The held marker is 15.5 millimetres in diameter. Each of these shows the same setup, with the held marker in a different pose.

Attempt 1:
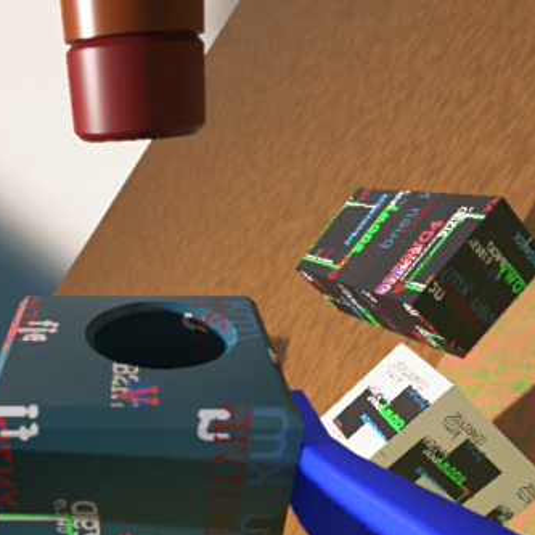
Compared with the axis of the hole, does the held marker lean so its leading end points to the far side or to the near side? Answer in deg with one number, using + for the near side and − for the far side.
6
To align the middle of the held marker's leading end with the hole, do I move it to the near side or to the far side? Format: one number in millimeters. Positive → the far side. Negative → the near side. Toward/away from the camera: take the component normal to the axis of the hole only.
7.9

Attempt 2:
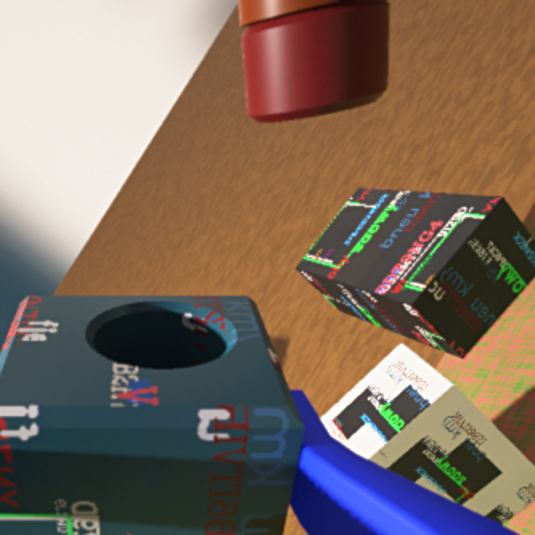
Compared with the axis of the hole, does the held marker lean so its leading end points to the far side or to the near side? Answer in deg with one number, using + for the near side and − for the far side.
4
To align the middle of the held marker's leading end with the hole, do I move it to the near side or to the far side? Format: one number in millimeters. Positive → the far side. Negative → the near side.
4.6

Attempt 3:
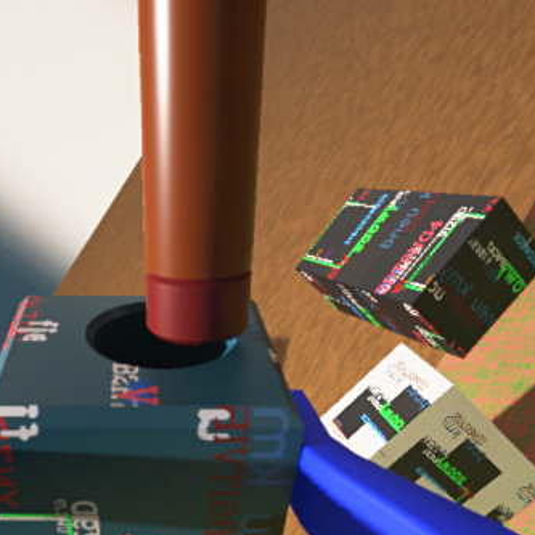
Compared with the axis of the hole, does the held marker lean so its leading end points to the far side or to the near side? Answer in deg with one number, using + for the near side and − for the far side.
6
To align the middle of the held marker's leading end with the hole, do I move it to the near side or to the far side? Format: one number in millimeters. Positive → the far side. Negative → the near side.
1.2

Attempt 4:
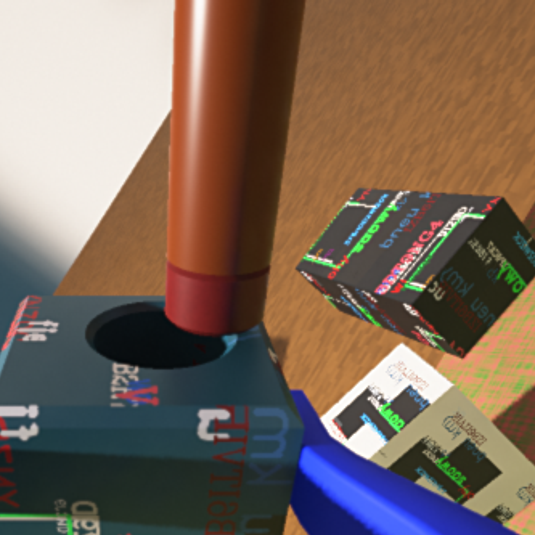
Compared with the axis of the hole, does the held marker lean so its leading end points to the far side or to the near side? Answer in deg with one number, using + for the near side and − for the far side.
1
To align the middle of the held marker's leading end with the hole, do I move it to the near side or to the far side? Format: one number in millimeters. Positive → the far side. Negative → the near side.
-2.5

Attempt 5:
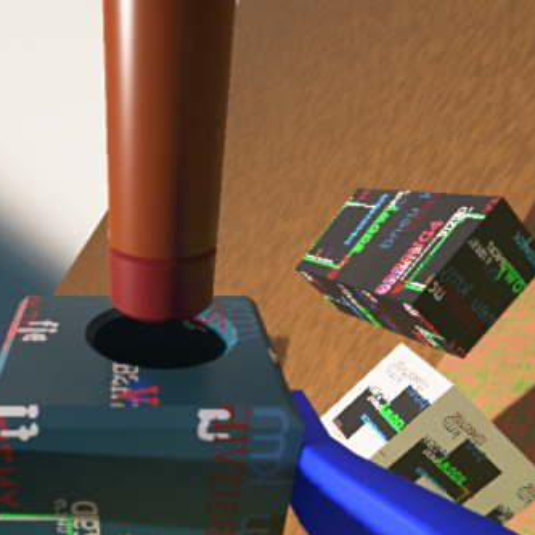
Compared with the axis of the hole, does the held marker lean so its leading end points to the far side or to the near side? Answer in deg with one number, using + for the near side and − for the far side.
0
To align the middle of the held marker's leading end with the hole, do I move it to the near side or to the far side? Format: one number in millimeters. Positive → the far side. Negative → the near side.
0.0

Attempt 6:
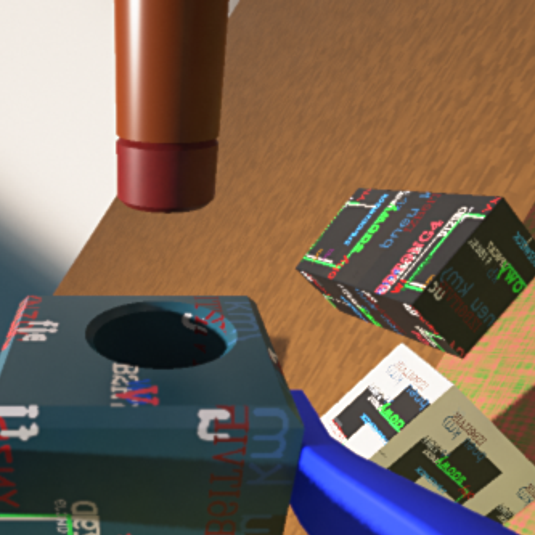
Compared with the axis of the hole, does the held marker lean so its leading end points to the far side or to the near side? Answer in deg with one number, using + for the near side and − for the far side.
1
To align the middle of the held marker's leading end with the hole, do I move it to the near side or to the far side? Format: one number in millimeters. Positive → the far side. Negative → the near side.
-13.2

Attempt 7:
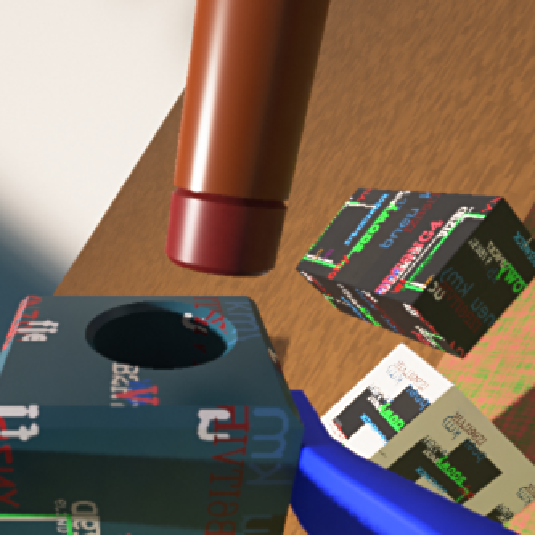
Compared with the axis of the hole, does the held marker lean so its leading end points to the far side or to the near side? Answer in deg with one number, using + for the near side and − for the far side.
10
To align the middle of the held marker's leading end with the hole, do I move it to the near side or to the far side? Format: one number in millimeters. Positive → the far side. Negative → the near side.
3.0

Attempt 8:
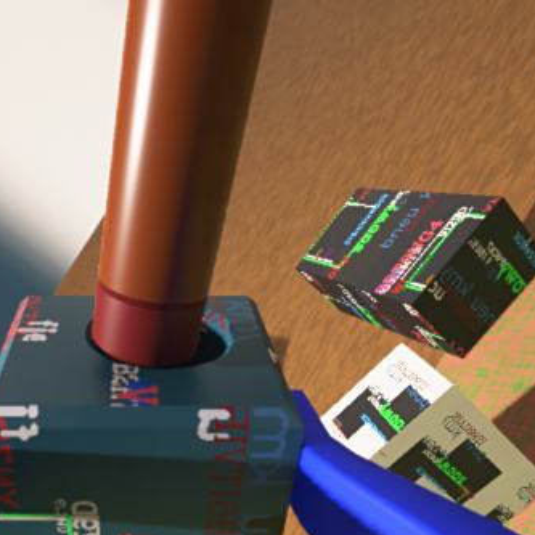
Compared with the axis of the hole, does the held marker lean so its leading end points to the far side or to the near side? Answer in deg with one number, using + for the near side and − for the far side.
2
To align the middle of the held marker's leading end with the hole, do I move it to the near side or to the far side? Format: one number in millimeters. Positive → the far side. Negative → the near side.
6.8
